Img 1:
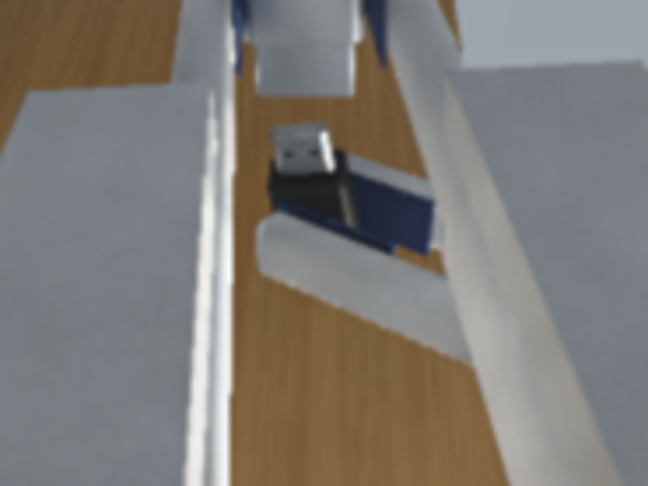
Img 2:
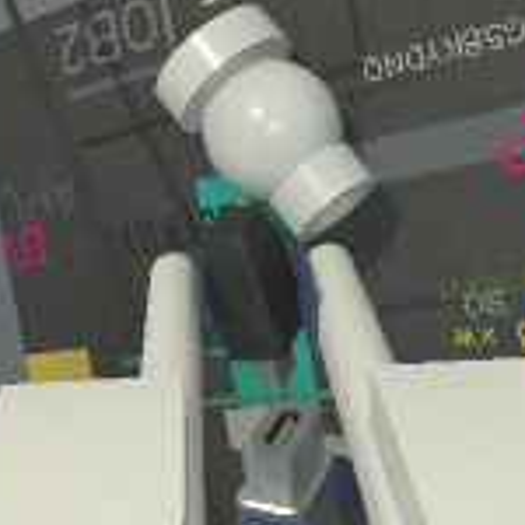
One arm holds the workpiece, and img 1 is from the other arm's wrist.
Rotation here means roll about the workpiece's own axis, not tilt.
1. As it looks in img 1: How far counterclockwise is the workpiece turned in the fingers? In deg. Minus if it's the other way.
24

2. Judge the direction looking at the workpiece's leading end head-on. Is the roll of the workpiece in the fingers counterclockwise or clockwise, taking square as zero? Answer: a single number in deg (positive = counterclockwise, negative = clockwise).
24

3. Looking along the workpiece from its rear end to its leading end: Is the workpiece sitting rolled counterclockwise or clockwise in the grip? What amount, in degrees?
Clockwise, 24°

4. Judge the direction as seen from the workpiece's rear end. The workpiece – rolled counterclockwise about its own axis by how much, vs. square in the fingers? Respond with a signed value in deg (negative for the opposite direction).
-24
